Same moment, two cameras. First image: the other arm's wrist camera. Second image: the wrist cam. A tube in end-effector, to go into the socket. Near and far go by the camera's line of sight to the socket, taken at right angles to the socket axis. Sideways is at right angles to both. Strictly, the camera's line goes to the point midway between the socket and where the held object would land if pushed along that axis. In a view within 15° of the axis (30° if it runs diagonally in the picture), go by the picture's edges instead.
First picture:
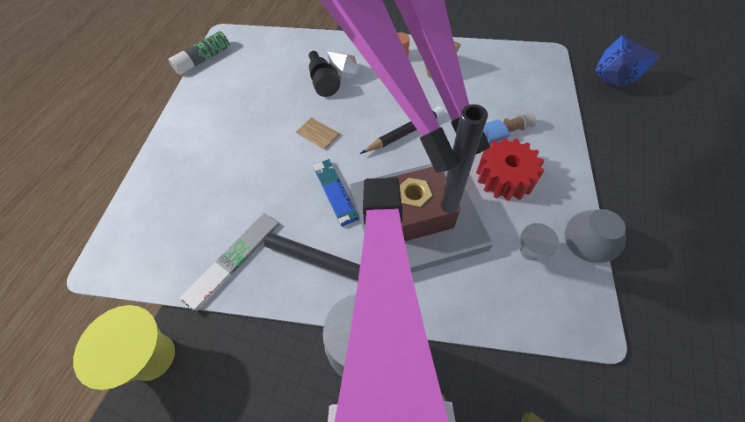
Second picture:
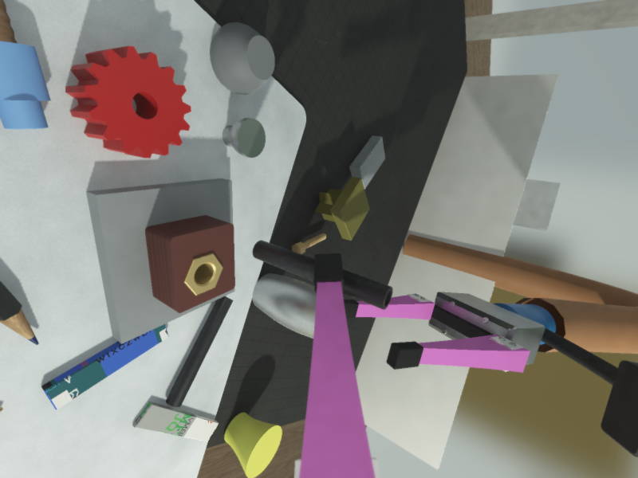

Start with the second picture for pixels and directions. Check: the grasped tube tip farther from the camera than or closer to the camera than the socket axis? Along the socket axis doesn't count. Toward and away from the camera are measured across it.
Farther
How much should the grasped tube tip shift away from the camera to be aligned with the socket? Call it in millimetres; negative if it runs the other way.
-14.9
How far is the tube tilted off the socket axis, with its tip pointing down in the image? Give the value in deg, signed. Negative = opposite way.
0
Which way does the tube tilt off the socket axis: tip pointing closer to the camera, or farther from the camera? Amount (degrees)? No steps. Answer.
3 degrees closer
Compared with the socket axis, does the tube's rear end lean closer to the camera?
No
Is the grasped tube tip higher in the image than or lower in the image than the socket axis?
Higher
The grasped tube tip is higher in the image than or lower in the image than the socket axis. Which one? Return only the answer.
Higher
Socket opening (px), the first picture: (414, 191)
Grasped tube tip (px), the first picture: (449, 205)
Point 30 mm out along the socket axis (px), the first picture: (417, 166)
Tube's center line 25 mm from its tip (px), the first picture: (455, 184)
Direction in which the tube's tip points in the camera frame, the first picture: [0.05, 0.47, 0.88]
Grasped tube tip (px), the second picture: (259, 249)
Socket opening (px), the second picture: (205, 274)
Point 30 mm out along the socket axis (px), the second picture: (238, 290)
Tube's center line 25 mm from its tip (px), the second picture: (290, 261)
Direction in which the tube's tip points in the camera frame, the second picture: [-0.83, -0.26, 0.49]
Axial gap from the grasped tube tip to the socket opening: 17.8 mm
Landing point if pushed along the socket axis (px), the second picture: (240, 242)
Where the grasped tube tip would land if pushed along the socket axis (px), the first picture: (445, 218)
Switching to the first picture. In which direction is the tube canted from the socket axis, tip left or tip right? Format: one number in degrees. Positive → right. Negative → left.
1
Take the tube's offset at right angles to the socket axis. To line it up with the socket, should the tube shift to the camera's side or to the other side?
the other side
